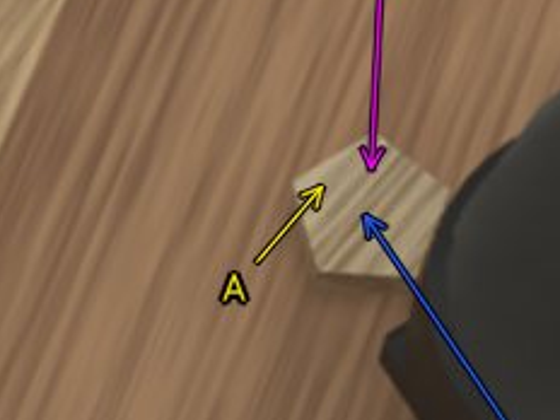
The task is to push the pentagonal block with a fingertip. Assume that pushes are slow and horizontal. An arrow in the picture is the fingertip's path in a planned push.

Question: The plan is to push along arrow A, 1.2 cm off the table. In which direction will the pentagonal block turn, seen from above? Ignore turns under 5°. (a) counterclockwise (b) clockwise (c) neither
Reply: b
